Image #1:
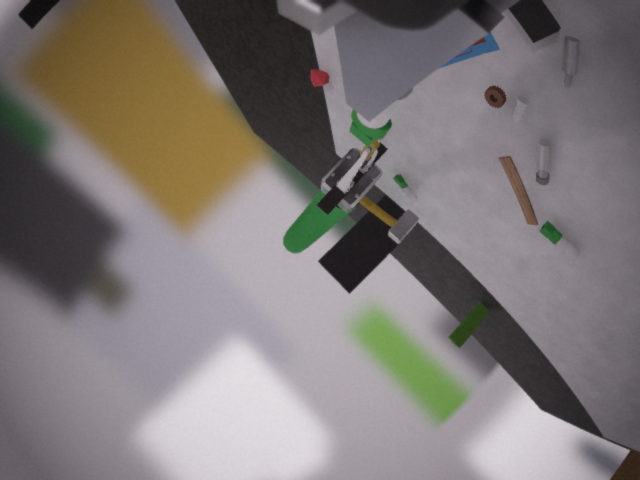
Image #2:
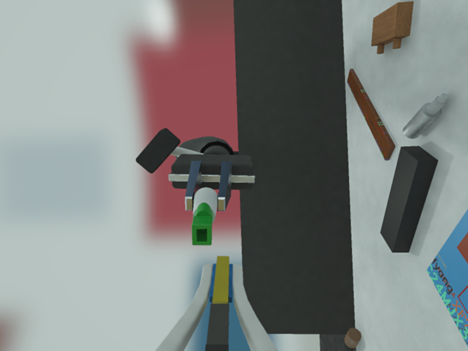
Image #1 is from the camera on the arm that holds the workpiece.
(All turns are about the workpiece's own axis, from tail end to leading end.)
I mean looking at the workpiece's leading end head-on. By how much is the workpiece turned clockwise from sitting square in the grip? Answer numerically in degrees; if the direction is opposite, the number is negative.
0.0
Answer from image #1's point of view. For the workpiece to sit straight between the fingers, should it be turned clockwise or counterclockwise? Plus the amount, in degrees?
0.0 degrees
